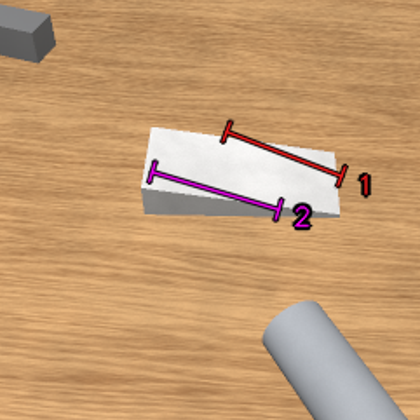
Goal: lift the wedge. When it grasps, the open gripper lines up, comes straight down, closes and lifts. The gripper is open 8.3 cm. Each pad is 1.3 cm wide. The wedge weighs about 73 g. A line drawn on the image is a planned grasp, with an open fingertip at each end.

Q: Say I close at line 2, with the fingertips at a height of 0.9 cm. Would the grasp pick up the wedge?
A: No
